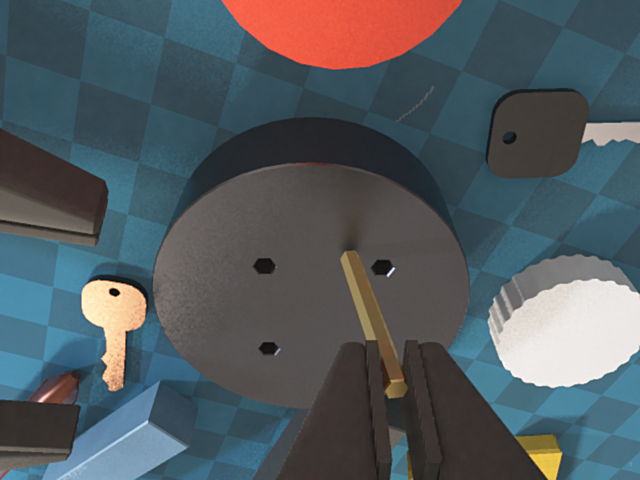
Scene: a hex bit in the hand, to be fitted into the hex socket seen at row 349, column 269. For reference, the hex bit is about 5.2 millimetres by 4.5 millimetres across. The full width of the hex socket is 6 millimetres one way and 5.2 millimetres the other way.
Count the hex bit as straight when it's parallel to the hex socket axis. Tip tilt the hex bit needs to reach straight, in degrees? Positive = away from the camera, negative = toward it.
-6°
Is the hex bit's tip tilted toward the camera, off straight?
No.
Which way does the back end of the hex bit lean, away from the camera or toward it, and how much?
Toward the camera, 6 degrees.
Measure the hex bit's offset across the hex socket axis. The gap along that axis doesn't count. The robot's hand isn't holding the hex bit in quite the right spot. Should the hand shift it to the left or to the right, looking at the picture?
It should shift it to the left.
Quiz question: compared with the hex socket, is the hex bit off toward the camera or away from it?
Toward it
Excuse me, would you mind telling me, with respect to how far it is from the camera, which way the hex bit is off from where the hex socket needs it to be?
Too near the camera
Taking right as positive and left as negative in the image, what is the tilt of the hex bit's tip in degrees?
-7°
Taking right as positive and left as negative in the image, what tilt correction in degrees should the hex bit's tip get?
7°
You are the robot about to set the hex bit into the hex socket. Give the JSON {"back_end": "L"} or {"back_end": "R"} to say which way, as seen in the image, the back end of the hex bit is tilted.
{"back_end": "R"}
